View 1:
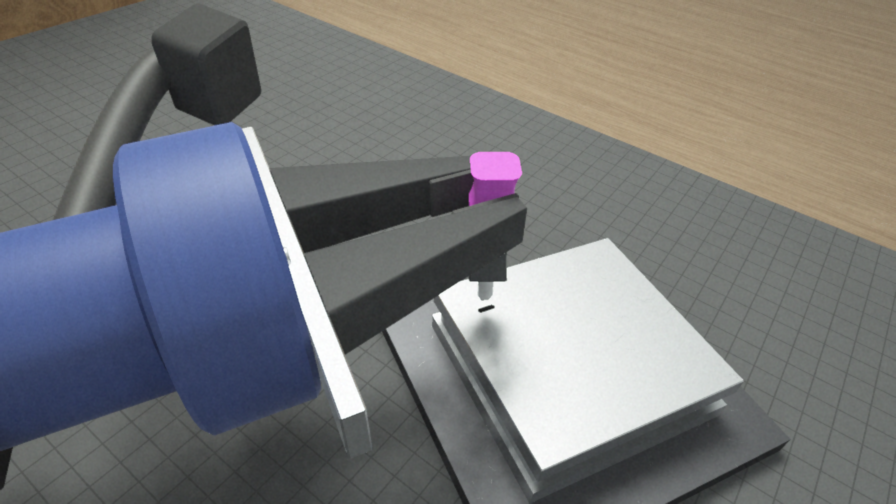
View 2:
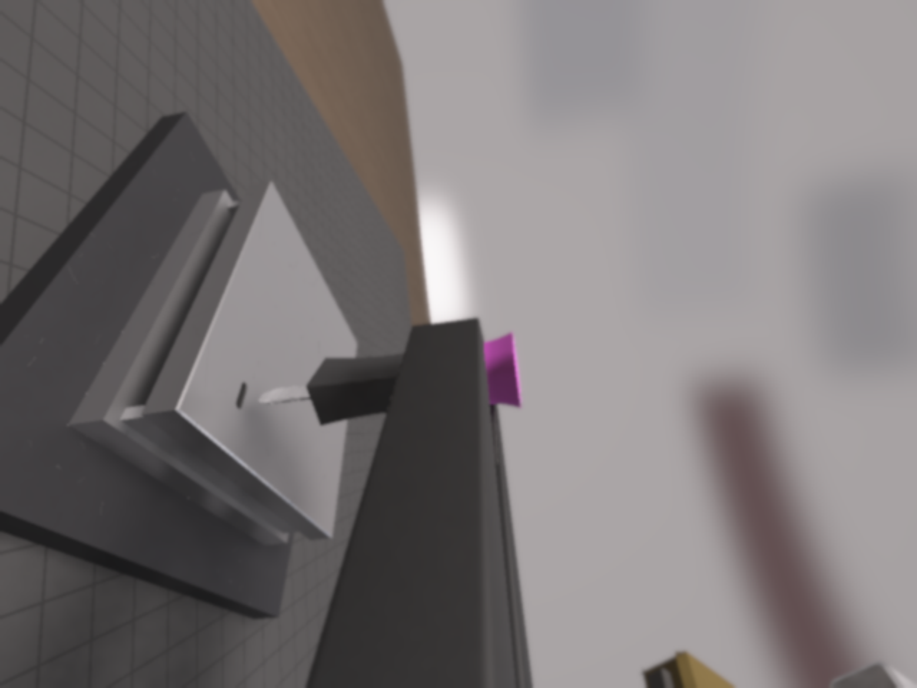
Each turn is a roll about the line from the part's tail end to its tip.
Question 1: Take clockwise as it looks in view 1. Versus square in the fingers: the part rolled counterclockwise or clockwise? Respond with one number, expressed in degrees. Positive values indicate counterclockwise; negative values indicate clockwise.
-24
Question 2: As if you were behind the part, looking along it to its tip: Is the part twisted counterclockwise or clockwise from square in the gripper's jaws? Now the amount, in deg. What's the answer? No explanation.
24 degrees clockwise
